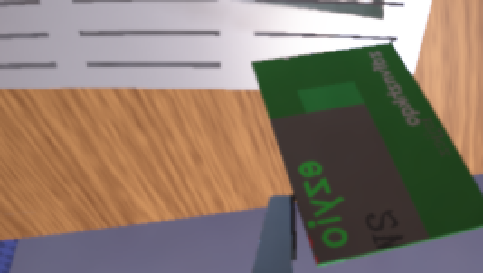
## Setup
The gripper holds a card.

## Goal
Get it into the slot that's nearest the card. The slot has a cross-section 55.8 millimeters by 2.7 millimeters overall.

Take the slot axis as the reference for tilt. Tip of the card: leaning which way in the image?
Left
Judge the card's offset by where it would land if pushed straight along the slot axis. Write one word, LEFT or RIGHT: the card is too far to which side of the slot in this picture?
LEFT
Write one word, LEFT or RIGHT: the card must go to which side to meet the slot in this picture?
RIGHT
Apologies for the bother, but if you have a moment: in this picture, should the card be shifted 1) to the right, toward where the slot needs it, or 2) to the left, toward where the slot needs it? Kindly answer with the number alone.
1
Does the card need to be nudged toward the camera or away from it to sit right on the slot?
Away from it
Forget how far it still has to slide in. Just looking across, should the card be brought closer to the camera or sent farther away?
farther away
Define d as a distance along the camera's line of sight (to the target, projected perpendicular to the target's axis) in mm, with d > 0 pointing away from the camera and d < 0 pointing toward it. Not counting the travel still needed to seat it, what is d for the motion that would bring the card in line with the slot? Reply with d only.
2.0
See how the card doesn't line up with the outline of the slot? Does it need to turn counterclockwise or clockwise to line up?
clockwise
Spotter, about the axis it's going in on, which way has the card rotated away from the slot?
Counterclockwise
